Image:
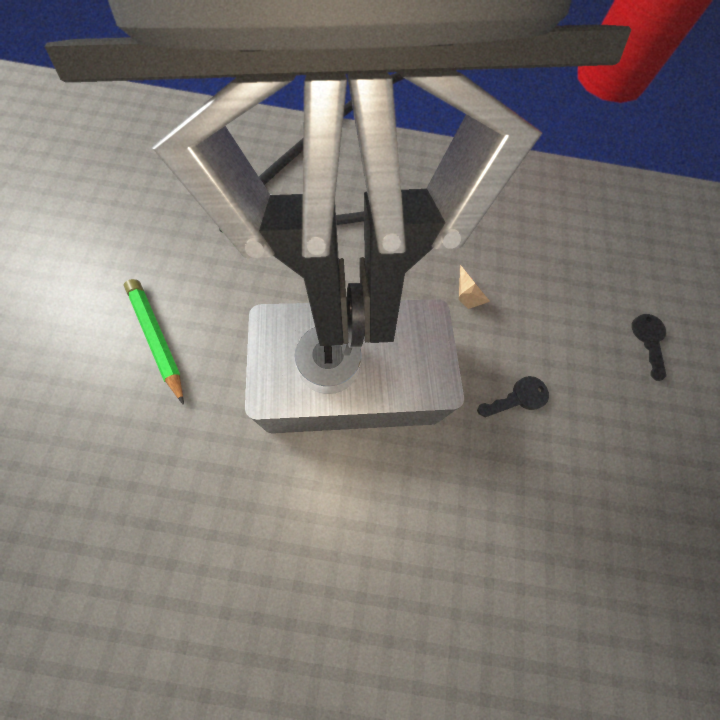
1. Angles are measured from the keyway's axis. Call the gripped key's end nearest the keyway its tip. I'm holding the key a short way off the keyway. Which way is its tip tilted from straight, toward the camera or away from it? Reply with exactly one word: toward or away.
away
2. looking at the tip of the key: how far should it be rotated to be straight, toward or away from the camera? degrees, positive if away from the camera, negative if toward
-5°
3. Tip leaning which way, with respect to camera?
Away from the camera.
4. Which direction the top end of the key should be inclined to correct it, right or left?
It should be inclined to the left.
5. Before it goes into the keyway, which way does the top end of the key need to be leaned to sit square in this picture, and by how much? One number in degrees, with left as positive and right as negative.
4°
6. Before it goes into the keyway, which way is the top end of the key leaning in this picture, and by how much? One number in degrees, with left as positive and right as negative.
-4°
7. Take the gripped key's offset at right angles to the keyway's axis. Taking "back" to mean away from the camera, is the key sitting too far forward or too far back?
too far forward
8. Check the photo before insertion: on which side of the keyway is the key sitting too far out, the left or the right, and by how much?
The right, 7.7 mm
